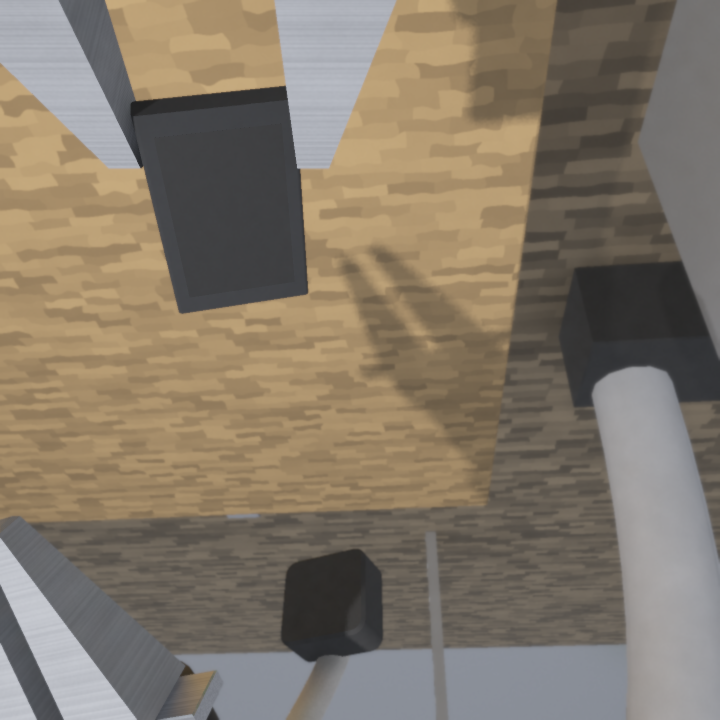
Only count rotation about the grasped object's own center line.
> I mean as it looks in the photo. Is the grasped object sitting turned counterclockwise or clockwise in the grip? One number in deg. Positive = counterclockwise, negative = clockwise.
13.6
